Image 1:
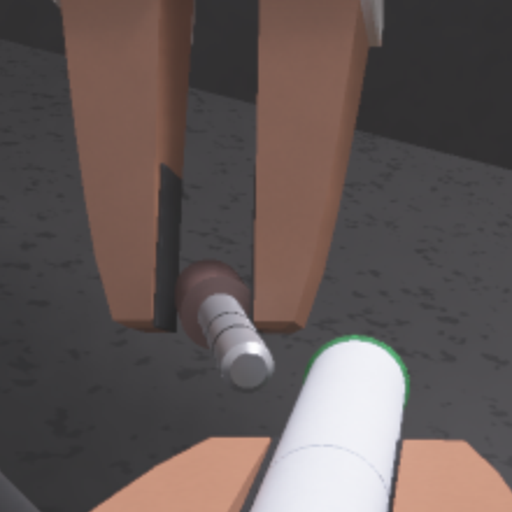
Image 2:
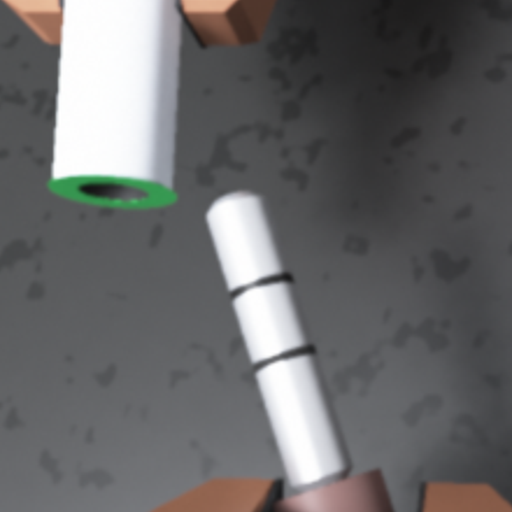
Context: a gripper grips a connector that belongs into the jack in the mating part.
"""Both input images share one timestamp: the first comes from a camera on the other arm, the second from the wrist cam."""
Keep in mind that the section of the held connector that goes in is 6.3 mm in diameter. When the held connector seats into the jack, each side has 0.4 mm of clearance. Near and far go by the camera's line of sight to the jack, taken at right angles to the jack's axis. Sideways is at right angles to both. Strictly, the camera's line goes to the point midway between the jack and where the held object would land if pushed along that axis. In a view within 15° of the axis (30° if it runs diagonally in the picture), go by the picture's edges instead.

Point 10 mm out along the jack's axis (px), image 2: (107, 287)
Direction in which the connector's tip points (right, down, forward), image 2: [-0.31, -0.94, 0.10]
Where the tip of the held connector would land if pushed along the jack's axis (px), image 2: (235, 189)
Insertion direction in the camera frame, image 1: [-0.03, 0.25, -0.97]
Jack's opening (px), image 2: (113, 191)
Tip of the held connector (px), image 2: (234, 200)
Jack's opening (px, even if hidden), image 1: (356, 386)
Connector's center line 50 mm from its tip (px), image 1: (205, 286)
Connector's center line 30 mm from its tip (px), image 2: (325, 485)
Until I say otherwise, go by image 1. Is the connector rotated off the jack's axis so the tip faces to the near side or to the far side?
Near side
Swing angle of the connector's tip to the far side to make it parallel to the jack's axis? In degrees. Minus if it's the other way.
10
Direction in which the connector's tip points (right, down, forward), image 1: [0.31, 0.22, -0.93]
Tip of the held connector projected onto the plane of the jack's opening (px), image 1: (246, 373)
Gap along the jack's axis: 0.0011 m
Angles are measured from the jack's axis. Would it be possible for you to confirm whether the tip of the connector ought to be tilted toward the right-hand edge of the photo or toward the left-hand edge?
It ought to be tilted toward the left-hand edge.
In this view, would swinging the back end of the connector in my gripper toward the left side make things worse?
Yes
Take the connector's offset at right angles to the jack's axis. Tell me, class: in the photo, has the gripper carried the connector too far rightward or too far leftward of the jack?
It has carried it too far leftward.
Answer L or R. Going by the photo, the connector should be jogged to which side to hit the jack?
R
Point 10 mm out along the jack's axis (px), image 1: (363, 360)
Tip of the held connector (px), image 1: (248, 370)
